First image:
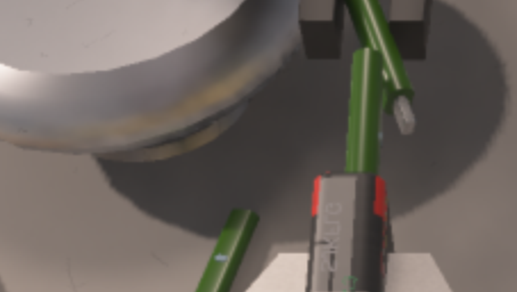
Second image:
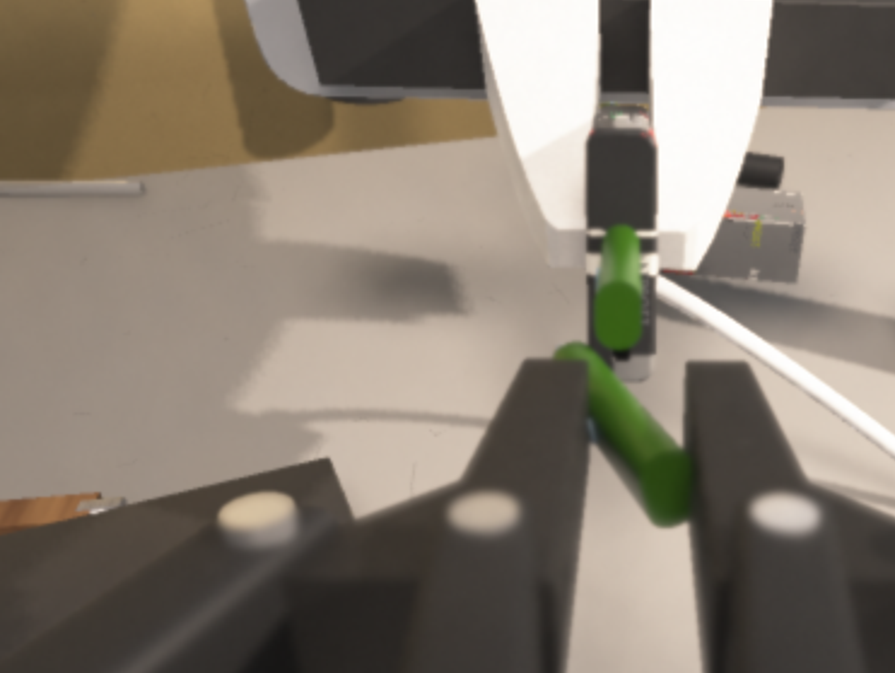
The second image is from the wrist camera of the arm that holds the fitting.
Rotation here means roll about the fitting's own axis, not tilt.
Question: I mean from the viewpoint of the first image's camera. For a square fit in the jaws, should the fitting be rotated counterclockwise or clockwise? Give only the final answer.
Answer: Counterclockwise
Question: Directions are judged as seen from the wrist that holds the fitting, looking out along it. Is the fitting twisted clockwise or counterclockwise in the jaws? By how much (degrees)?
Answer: Counterclockwise, 13 degrees
